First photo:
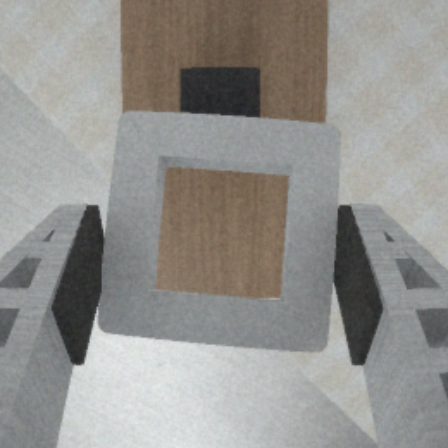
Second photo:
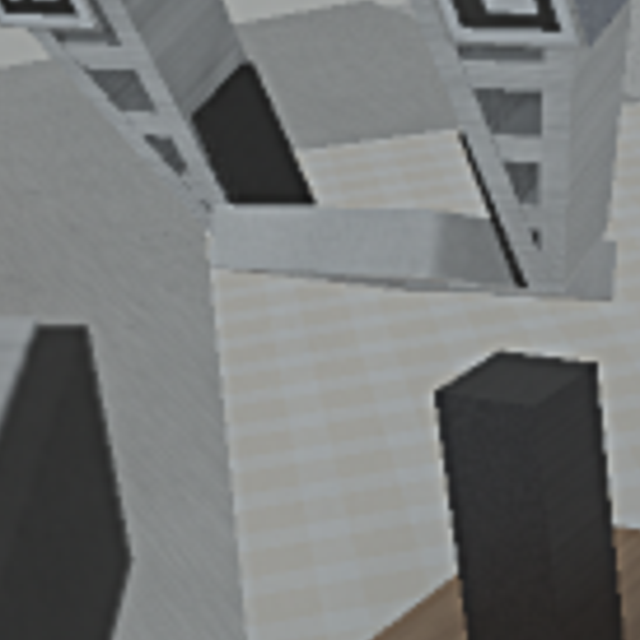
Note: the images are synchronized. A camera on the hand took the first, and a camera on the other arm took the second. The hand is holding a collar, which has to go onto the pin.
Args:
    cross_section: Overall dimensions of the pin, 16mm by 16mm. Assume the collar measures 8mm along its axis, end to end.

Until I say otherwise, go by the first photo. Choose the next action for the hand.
Swing the collar's back end 3 deg to the right and 23 deg toward the bottom of the picture, pivoting on its leading end. Twist it 4 deg anticlockwise, as seen from its back end. Shift the collar 19.8 mm toward the top of the picture. Then push it straight on.
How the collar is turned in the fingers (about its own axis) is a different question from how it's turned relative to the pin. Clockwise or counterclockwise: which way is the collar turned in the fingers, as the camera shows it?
clockwise
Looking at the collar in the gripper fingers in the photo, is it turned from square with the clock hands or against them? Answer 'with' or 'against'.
with
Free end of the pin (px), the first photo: (219, 106)
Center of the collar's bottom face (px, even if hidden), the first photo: (222, 232)
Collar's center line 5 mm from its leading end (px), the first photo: (220, 229)
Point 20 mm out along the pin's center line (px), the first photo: (218, 113)
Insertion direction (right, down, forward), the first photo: [0.00, -0.33, 0.95]
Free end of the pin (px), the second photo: (515, 377)
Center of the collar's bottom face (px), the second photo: (414, 285)
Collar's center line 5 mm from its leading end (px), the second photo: (417, 244)
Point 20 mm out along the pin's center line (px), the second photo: (499, 235)
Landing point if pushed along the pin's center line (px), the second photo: (434, 433)
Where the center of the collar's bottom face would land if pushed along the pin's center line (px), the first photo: (222, 202)
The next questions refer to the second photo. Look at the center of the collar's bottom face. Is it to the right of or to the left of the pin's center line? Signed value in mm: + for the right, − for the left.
-11.4
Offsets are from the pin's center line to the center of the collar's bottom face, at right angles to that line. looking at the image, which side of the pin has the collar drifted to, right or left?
left
